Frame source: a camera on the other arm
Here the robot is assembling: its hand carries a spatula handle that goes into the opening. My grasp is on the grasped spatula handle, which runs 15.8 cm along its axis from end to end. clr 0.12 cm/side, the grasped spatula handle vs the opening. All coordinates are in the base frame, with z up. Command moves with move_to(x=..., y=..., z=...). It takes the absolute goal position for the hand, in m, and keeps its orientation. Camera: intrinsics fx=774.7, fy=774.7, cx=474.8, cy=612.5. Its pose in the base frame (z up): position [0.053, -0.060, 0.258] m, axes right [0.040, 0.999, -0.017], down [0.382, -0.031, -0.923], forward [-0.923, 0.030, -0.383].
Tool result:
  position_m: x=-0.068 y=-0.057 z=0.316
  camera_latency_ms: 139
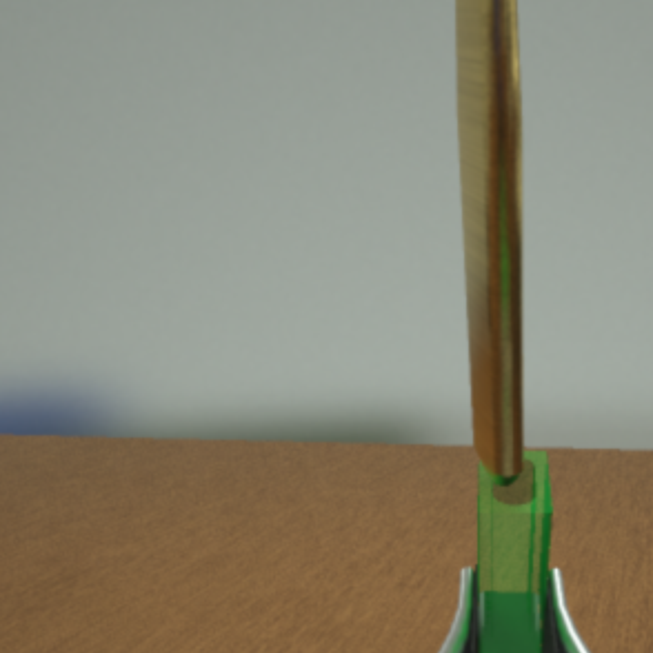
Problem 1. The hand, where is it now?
x=-0.068 y=-0.057 z=0.316
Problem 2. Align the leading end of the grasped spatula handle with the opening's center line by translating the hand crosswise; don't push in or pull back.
move_to(x=-0.068, y=-0.054, z=0.316)
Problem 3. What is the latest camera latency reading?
139 ms
